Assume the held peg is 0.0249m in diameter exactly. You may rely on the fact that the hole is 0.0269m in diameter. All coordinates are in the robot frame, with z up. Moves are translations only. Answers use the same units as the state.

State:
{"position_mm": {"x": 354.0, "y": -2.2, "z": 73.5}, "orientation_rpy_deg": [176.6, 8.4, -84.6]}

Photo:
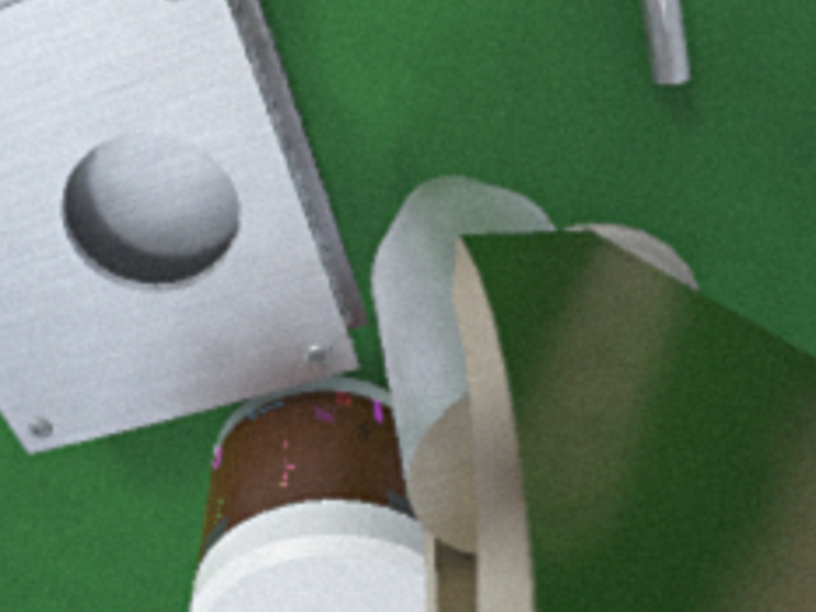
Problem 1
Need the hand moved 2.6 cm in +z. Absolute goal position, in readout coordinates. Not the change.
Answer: {"x": 354.0, "y": -2.2, "z": 99.5}
